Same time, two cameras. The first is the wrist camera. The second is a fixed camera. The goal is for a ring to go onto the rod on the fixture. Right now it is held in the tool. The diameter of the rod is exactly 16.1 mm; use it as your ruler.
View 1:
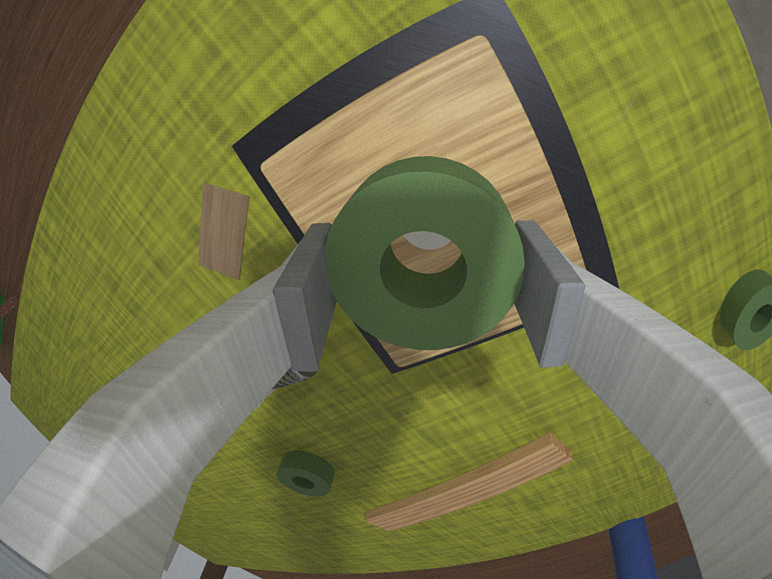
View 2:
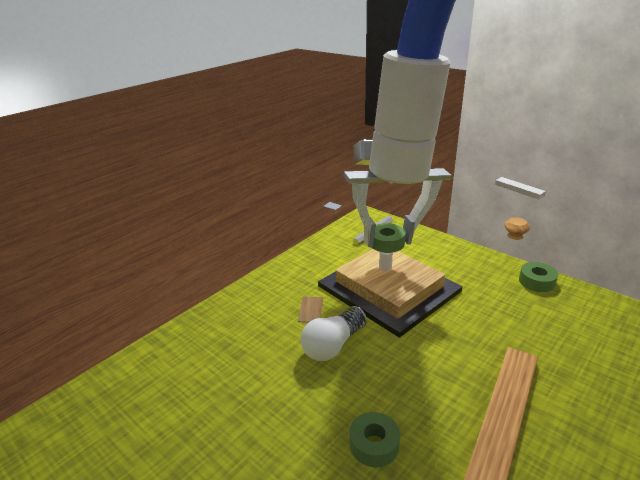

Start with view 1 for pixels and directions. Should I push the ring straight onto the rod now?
Yes. It's lined up and straight, so slide it straight on.
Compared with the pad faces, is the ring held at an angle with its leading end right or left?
right
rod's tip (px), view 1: (428, 223)
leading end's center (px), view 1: (427, 240)
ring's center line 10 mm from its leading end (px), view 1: (424, 258)
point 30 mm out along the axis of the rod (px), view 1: (421, 275)
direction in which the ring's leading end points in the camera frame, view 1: [0.14, -0.51, 0.85]
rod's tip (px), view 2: (386, 251)
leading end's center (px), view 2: (386, 243)
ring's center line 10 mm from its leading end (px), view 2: (387, 236)
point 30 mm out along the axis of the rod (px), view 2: (387, 229)
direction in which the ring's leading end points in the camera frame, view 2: [0.03, 0.86, 0.52]
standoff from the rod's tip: 11.4 mm
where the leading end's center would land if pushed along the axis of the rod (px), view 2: (386, 251)
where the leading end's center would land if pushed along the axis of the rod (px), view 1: (429, 224)
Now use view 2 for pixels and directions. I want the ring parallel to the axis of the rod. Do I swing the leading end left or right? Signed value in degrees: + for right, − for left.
0
